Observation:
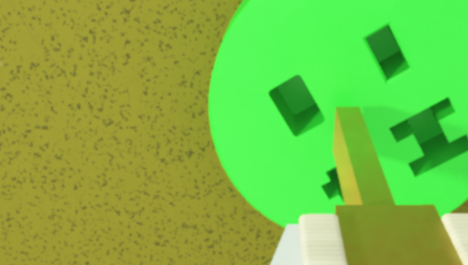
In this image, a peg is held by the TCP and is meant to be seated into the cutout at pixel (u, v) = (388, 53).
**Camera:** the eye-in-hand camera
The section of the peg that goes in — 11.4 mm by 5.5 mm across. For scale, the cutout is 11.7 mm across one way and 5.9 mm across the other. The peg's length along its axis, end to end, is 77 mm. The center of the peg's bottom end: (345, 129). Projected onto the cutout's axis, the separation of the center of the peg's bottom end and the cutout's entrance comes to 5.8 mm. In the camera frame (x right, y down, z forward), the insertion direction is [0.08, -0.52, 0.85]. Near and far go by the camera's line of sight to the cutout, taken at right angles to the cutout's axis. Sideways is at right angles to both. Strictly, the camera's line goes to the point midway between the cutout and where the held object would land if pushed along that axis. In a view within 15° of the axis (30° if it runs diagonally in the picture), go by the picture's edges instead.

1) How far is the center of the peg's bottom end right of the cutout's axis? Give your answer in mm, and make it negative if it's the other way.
-14.9
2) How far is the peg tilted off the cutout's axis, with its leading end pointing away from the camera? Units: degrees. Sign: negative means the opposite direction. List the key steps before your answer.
If it were straight, the peg would be seen about 21° from end-on
It's seen about 22° from end-on
Its tail end leans 22 - 21 = 1° away from the camera, so its leading end points towards the camera
Answer: -1
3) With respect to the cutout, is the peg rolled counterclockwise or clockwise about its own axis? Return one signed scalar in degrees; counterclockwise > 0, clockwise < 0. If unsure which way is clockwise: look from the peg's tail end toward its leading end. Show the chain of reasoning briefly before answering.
Across its leading end, its midline runs from (334, 129) to (357, 129)
Matched to the cutout, that would run from (335, 134) to (356, 123)
So it's rolled about 31° clockwise
Answer: -31
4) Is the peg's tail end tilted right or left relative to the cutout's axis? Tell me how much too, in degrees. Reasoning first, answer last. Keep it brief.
Leading end at (345, 129)
50 mm back along its center line: (376, 233)
If it were straight, that would be at (368, 230)
The difference has a component of 6.0 px right
At about 5.85 px/mm, that's 6.0 / 5.85 = 1.0 mm
Its tail end leans asin(1.0 / 50) = 1° that way, so its leading end points left
Answer: right, 1°
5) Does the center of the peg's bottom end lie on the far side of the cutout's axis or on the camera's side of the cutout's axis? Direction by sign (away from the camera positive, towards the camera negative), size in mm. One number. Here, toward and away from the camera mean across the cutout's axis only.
11.4
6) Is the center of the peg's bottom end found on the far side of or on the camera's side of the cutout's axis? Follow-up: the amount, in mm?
far side, 11.4 mm
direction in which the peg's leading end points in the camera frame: [0.06, -0.53, 0.85]
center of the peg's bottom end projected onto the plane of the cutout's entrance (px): (343, 120)
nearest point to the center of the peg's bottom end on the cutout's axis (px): (391, 60)
